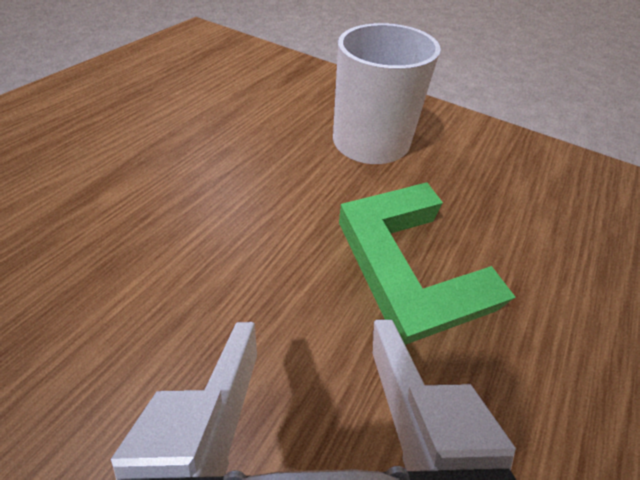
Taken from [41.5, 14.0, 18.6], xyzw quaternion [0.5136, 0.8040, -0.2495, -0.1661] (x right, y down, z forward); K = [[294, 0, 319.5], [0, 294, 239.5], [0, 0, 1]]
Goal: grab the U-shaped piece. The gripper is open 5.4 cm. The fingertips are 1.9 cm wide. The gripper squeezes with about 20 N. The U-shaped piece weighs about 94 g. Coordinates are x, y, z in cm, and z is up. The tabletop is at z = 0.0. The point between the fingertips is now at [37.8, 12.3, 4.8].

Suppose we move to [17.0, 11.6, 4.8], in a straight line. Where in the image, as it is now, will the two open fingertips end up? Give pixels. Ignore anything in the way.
[381, 106] and [445, 106]

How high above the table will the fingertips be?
4.8 cm

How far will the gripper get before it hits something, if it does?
About 18.9 cm

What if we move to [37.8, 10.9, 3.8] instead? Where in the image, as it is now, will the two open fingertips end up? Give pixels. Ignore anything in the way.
[236, 334] and [344, 332]

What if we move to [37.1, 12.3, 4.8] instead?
[265, 324] and [378, 322]

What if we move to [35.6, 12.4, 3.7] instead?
[285, 307] and [386, 306]

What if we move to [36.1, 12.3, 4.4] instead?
[276, 309] and [383, 307]

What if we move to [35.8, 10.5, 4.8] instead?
[247, 287] and [353, 286]
